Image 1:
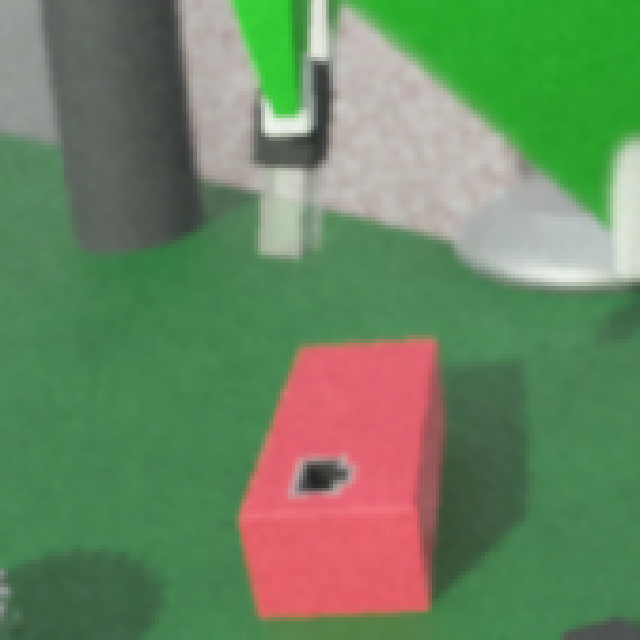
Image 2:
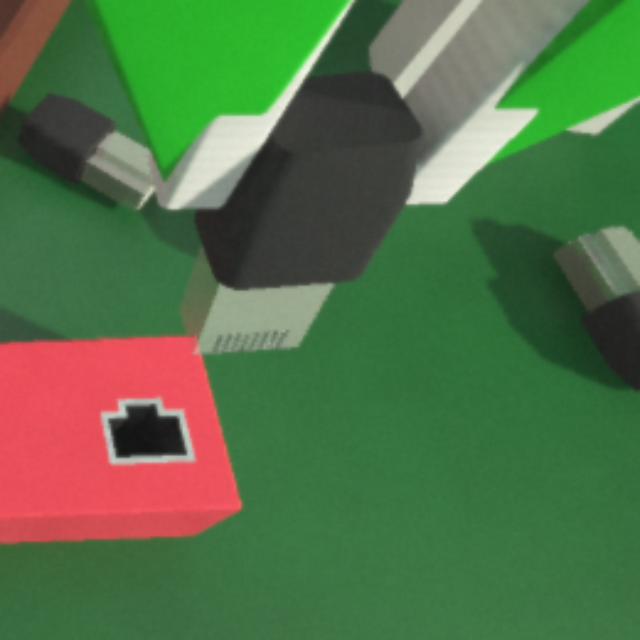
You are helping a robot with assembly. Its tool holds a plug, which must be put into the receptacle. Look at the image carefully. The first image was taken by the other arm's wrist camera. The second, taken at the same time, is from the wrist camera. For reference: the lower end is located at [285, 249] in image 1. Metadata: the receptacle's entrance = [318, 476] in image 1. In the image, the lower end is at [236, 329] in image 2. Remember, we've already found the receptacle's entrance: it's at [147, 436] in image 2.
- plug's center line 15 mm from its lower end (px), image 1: [290, 162]
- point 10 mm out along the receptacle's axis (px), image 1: [310, 427]
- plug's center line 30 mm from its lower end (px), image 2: [323, 132]
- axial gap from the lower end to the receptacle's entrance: 42.7 mm
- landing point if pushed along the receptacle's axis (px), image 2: [129, 441]
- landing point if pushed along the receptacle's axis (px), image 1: [316, 468]
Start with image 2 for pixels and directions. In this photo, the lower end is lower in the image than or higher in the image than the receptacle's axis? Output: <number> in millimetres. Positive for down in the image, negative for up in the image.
0.9
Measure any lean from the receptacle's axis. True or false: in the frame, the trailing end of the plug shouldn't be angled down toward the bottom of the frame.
False
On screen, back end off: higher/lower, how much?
Higher, 9.0°
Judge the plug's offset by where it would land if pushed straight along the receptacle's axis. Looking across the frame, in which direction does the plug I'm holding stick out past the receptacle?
To the left.
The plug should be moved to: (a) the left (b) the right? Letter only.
b
